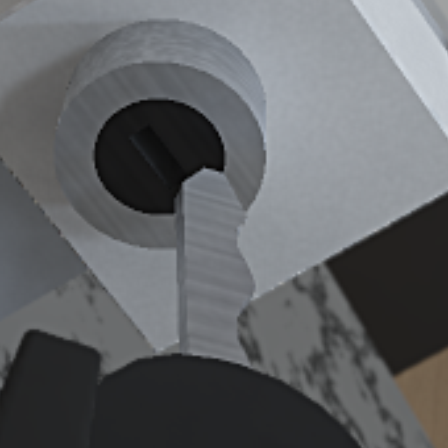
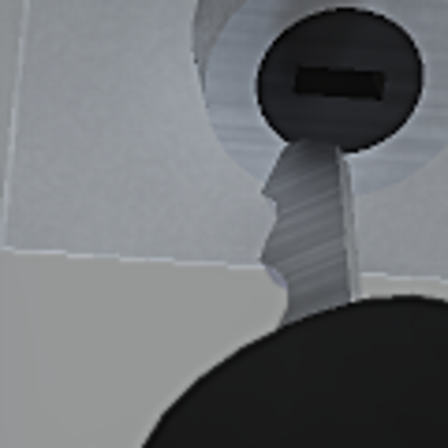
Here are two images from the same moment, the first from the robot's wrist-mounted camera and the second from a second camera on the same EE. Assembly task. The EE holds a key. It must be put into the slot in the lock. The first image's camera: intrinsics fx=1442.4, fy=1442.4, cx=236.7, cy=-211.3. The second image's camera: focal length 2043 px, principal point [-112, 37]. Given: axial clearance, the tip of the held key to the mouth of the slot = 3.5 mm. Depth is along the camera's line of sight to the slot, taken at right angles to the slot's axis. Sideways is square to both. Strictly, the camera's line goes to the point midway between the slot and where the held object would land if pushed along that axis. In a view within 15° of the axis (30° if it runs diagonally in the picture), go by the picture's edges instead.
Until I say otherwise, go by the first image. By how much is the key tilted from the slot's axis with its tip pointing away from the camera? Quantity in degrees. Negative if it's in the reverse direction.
-5.1

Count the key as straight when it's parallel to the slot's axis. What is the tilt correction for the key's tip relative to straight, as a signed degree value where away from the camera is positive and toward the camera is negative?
+5.1°

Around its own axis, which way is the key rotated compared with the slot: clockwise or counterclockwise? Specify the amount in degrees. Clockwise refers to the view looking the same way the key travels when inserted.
counterclockwise, 35.1°

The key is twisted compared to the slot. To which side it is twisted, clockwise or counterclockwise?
Counterclockwise

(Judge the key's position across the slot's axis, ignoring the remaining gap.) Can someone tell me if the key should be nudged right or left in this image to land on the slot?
It should be nudged left.

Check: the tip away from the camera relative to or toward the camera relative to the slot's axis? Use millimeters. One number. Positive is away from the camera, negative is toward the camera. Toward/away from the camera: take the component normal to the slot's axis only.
-1

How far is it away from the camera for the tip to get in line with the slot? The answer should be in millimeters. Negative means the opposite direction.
1

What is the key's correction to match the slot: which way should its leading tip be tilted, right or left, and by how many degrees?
Right, 4.9 degrees
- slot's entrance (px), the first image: [159, 157]
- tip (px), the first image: [210, 178]
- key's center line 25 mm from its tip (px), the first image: [223, 392]
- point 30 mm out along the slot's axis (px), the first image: [129, 378]
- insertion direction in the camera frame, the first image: [0.02, -0.29, 0.96]
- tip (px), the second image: [302, 152]
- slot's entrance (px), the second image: [339, 82]
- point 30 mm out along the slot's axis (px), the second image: [424, 314]
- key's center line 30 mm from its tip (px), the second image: [316, 399]
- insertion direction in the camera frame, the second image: [0.03, -0.44, 0.90]
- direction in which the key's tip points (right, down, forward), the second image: [0.15, -0.44, 0.89]
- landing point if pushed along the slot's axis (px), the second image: [294, 128]
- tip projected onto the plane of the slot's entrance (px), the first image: [212, 157]

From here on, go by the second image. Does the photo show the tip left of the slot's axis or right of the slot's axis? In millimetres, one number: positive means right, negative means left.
-4

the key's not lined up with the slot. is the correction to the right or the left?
to the right
